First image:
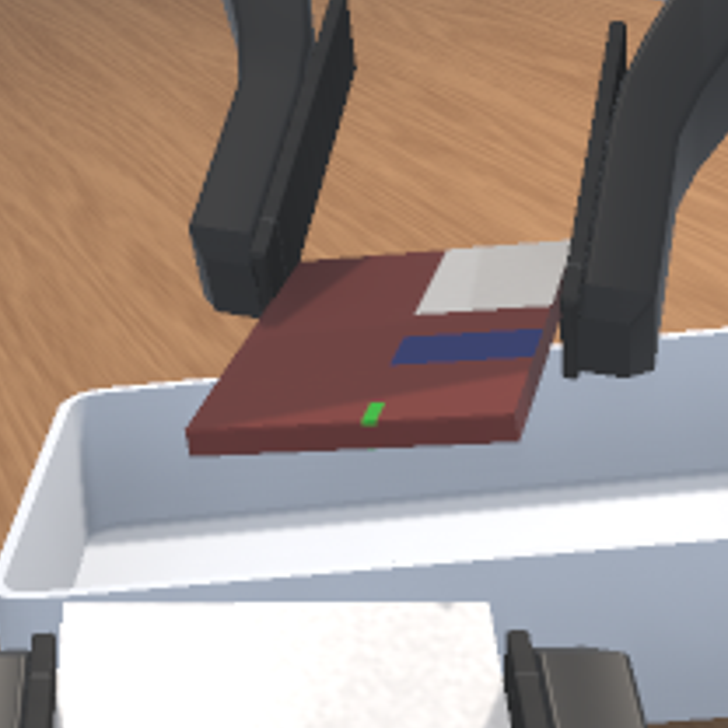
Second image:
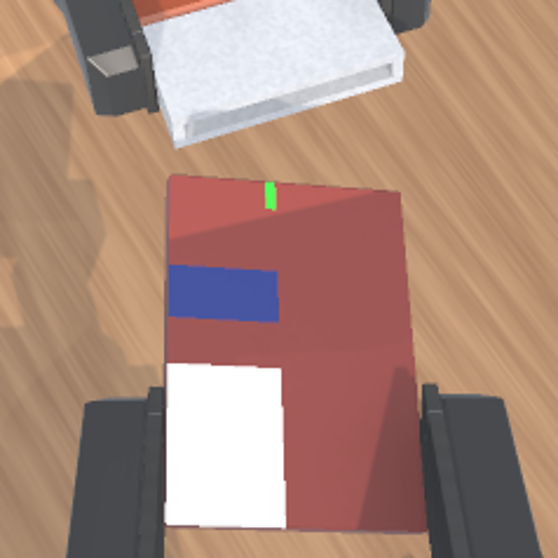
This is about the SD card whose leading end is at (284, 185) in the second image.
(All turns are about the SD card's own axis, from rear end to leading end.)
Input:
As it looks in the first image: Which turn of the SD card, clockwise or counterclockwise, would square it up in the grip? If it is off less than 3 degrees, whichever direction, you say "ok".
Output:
Clockwise
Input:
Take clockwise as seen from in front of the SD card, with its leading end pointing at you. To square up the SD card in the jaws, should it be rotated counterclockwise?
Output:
No
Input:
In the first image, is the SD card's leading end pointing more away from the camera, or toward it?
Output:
Toward
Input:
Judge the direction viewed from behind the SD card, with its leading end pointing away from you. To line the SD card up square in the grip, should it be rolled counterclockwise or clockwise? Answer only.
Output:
Counterclockwise
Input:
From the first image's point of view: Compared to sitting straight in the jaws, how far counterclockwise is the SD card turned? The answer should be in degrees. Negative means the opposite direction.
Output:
13.5
